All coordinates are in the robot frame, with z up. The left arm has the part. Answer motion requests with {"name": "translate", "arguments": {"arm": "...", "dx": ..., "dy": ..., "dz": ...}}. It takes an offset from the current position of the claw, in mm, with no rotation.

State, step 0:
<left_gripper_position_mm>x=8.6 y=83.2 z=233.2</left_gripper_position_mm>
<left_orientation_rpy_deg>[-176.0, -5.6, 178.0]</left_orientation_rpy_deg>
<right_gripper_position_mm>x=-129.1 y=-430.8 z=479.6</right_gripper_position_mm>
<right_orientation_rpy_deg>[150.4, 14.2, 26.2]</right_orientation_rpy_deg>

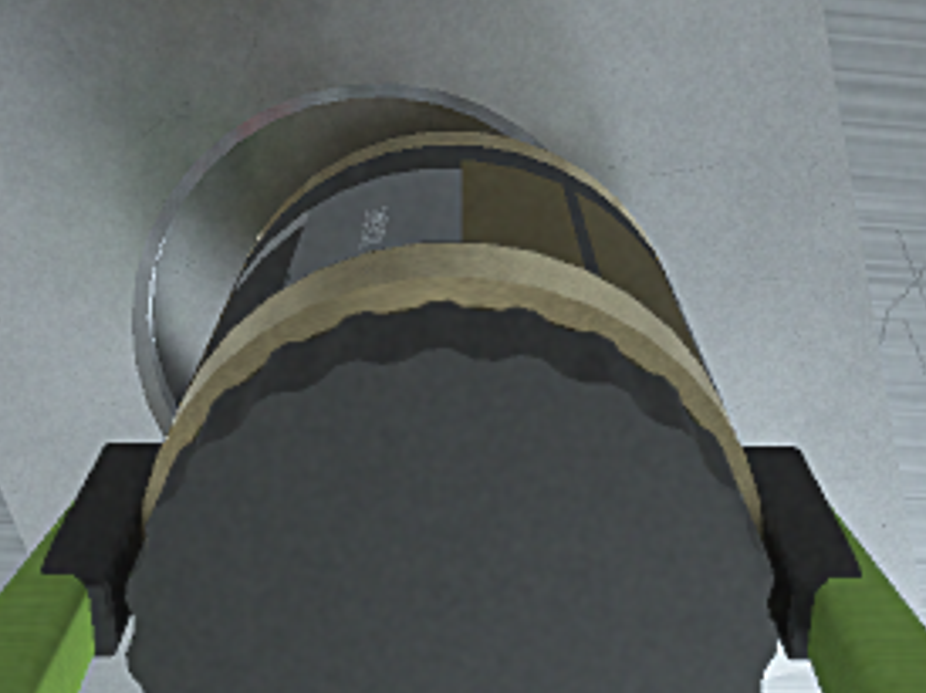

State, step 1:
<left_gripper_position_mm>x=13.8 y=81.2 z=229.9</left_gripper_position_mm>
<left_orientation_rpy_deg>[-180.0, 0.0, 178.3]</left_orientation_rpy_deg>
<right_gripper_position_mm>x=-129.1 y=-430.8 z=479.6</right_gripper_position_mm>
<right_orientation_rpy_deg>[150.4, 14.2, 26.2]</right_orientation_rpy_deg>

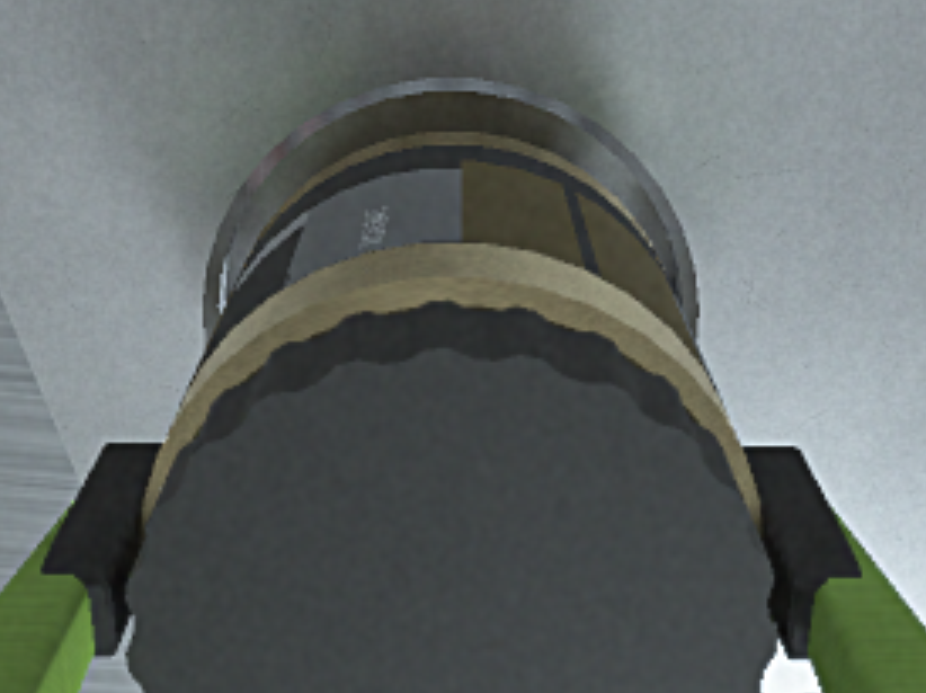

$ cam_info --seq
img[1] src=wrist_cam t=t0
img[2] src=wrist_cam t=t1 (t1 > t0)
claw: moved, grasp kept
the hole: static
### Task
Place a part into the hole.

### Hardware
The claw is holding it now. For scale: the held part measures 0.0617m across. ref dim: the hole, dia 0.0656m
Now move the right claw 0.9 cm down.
{"name": "translate", "arguments": {"arm": "right", "dx": 0.0, "dy": 0.0, "dz": -9.0}}
